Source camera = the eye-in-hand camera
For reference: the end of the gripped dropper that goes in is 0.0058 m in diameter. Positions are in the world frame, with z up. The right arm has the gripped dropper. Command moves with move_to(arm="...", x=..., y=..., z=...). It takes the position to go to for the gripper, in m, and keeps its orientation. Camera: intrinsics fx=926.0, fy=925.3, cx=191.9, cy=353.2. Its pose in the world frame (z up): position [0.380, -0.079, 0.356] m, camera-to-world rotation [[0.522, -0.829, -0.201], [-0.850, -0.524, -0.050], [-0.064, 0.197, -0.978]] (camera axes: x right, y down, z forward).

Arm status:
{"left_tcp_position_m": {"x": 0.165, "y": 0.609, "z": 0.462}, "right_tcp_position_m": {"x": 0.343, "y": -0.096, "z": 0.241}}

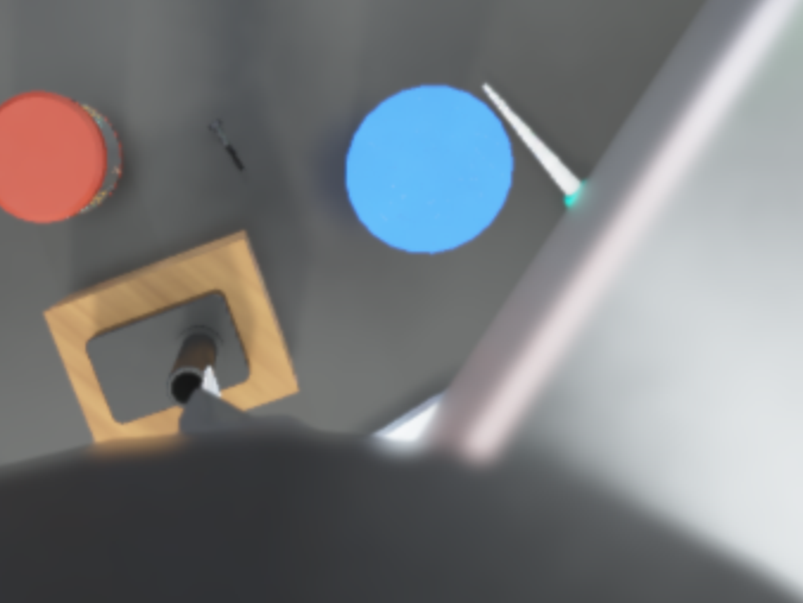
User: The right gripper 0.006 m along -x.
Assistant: move_to(arm="right", x=0.337, y=-0.096, z=0.241)
